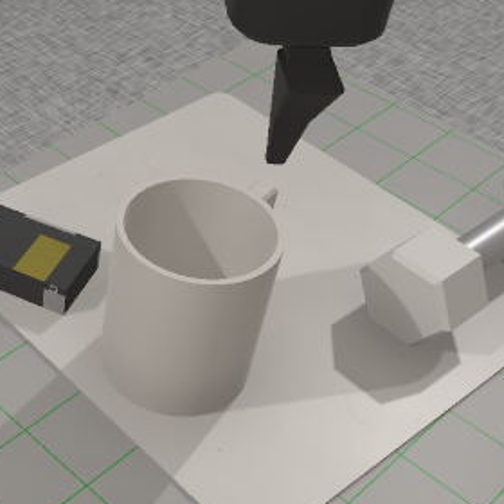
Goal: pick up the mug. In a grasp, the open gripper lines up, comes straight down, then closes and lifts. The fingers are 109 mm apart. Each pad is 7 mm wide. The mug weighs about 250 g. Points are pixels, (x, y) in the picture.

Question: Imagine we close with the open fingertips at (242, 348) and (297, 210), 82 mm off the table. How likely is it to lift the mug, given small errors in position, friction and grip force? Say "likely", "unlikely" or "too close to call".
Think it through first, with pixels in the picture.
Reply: Way in: clear.
The fingers overlap it by 16 mm from their tips.
They only catch its edge, so the first finger pushes it aside.
Answer: unlikely
